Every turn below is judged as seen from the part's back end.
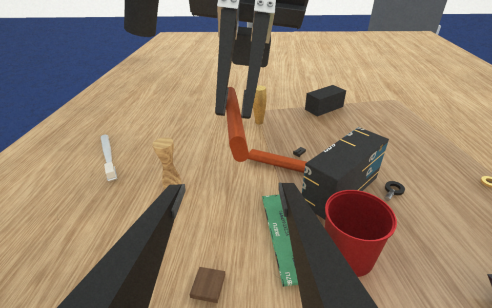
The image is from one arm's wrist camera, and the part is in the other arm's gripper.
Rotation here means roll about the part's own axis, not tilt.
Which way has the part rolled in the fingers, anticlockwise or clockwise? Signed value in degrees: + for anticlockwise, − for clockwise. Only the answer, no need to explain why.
-21
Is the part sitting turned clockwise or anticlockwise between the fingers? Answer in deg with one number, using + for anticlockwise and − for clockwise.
-21
